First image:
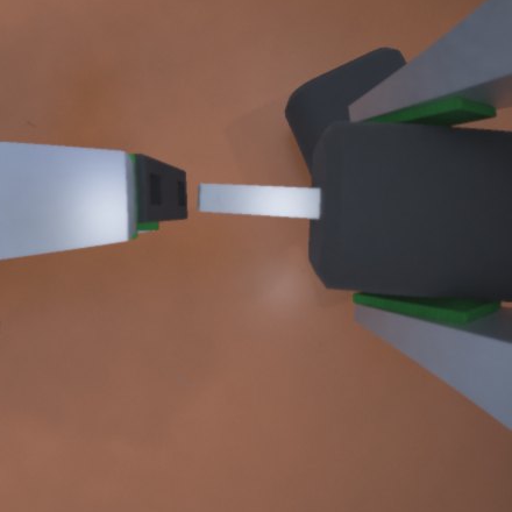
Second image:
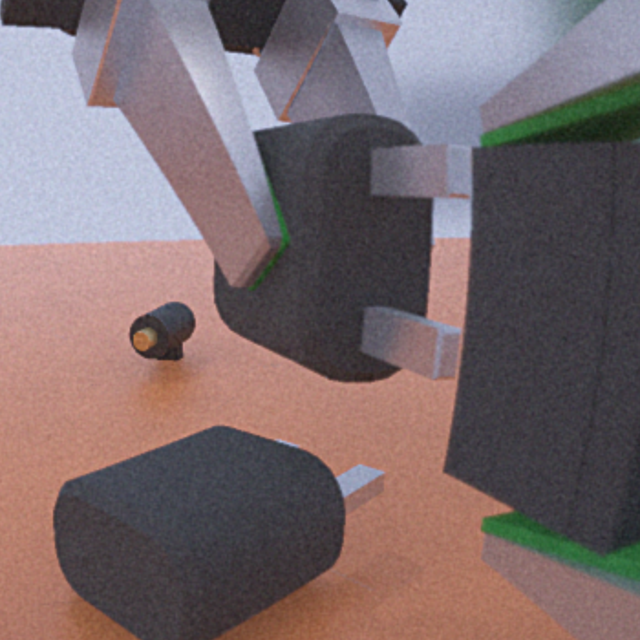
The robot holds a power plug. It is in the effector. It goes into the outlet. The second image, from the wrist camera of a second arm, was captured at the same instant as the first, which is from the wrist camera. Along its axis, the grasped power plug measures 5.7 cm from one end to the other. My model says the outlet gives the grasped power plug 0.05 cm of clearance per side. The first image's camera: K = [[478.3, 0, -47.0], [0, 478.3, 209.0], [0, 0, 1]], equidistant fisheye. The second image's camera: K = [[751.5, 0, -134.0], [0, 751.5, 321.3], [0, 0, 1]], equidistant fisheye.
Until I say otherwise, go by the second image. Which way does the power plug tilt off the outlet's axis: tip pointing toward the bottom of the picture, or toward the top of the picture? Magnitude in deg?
down, 1°
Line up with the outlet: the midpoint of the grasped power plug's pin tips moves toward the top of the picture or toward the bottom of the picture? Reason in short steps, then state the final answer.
Tip at (458, 264), outlet at (493, 313)
Gap along the axis ≈ 8.5 mm
Pushed straight in, it lands at (506, 271)
Its miss has a component of 43.8 px toward the top of the picture
Scale that way ≈ 9.11 px/mm
Offset = 43.8 / 9.11 = 4.8 mm
=> down
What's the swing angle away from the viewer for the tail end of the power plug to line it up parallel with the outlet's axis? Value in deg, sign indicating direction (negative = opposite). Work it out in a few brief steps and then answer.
Tip at (458, 264)
30 mm back along its center line: (339, 245)
If it were straight, that would be at (326, 246)
The difference has a component of 12.7 px away from the viewer
At about 5.0 px/mm, that's 12.7 / 5.0 = 2.5 mm
Its tail end leans asin(2.5 / 30) = 5° that way, so its tip points toward the viewer
=> -5
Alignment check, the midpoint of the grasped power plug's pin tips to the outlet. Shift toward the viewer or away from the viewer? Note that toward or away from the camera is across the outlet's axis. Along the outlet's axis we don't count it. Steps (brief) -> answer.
The second image: tip at (458, 264), outlet at (493, 313)
The first image: tip at (210, 199), outlet at (170, 191)
Let g be the gap along the axis, d the offset away from the second image's camera, and s the offset downward in the second image
s ≈ -4.8 mm
In the second image it looks 5.6 mm out along the axis: 0.75 g - 0.66 d - 0.02 s = 5.6
In the first image it looks 1.6 mm across the axis (down is positive): 1.0 d - 0.05 s = 1.6
Solving: g = 8.5 mm, d = 1.4 mm
=> toward
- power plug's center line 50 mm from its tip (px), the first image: (479, 215)
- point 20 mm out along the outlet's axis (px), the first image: (275, 187)
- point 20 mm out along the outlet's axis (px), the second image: (389, 291)
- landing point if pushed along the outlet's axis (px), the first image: (164, 201)
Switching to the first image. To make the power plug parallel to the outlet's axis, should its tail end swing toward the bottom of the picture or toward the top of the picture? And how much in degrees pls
up, 5°
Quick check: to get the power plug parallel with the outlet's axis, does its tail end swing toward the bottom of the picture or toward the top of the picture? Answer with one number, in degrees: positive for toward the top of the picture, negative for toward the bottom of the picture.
5
